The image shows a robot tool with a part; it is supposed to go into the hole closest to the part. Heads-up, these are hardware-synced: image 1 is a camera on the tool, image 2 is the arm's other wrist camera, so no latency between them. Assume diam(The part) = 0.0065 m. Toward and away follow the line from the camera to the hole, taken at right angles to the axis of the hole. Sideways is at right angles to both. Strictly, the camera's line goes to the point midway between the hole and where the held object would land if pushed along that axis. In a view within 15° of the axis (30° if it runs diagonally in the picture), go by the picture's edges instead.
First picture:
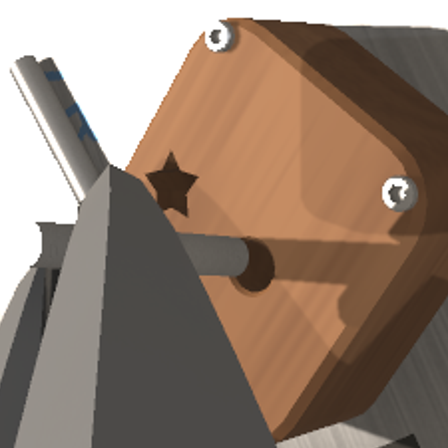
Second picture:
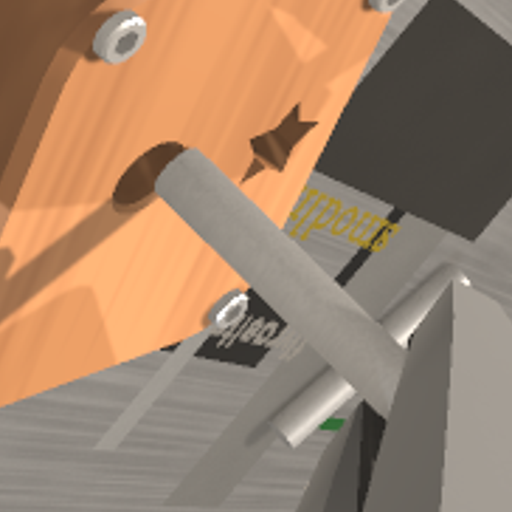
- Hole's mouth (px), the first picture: (250, 266)
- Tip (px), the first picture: (233, 256)
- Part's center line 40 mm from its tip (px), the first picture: (52, 245)
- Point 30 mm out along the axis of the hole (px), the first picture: (125, 286)
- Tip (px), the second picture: (177, 170)
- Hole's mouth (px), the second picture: (149, 177)
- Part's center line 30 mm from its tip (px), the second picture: (373, 363)
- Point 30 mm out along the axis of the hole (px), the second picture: (338, 366)
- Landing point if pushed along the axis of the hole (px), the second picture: (173, 167)
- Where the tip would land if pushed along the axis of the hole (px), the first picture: (235, 256)

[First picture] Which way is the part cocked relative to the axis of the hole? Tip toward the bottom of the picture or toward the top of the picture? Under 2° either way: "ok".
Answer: Down

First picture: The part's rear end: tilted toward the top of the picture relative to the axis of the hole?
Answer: Yes

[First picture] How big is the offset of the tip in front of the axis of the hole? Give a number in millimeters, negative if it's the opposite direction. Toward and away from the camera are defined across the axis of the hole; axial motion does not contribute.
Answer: -2.8

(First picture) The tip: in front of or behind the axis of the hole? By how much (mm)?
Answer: Behind, 2.8 mm

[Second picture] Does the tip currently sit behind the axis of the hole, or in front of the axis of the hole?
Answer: Behind
